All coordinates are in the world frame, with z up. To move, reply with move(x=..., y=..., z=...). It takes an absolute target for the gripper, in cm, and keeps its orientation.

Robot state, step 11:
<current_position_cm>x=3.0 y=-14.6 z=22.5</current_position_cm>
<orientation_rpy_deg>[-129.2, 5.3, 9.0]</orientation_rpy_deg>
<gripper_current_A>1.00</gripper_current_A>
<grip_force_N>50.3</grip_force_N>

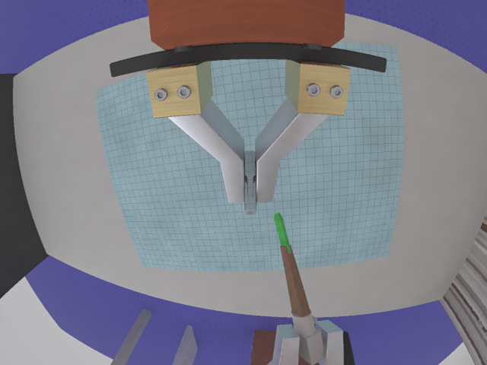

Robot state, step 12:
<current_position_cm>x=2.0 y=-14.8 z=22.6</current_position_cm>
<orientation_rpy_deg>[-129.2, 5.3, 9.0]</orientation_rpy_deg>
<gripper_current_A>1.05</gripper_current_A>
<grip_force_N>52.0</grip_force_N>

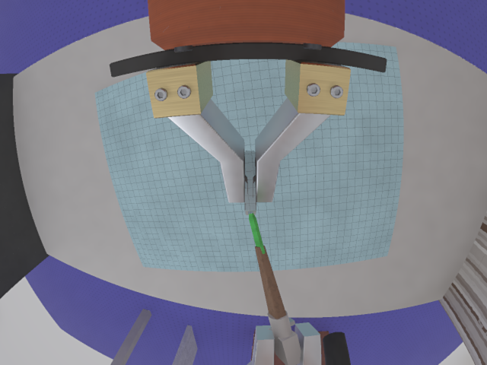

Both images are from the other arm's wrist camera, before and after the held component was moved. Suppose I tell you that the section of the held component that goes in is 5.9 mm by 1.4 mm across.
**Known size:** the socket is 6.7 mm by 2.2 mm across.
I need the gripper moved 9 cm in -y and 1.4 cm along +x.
move(x=3.4, y=-23.8, z=22.6)
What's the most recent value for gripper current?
1.05 A
